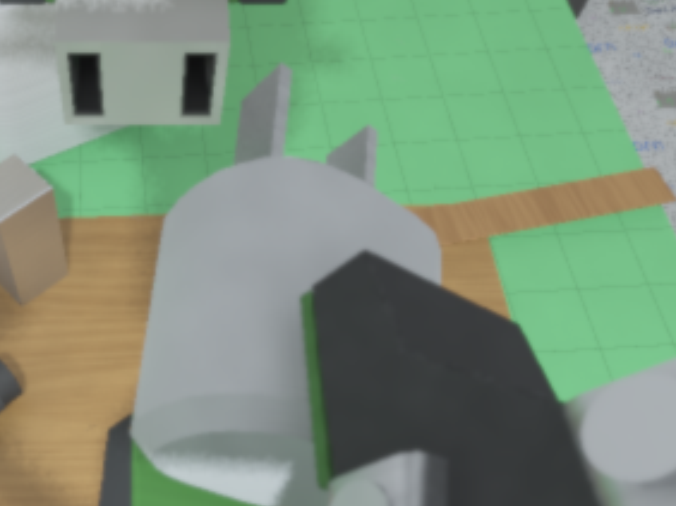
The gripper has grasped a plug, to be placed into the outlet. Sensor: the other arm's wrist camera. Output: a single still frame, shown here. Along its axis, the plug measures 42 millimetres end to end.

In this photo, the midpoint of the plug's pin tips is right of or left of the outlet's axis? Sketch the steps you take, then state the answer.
Leading end at [310, 112], outlet at [142, 85]
Gap along the axis ≈ 5.2 mm
Pushed straight in, it lands at [306, 77]
Its miss has a component of 165.0 px right
Scale that way ≈ 8.97 px/mm
Offset = 165.0 / 8.97 = 18.4 mm
Final answer: right
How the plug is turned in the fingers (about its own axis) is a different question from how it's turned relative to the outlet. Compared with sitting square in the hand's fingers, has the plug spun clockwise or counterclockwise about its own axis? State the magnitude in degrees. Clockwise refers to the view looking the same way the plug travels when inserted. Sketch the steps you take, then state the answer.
Across its leading end, its midline runs from [260, 79] to [356, 144]
Square in the fingers, that would run from [260, 79] to [356, 143]
So it's rolled about 0°
Final answer: 0°
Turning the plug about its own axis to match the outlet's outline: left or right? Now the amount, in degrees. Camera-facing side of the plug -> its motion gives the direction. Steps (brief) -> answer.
Across its leading end, its midline runs from [260, 79] to [356, 144]
Matched to the outlet, that would run from [245, 105] to [375, 120]
So it's rolled about 32° right
Final answer: left, 32°
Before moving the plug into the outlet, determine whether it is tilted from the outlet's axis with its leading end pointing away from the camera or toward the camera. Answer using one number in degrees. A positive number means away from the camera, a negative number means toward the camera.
-3
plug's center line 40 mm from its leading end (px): [279, 457]
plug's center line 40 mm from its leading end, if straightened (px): [348, 451]
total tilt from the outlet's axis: 9°
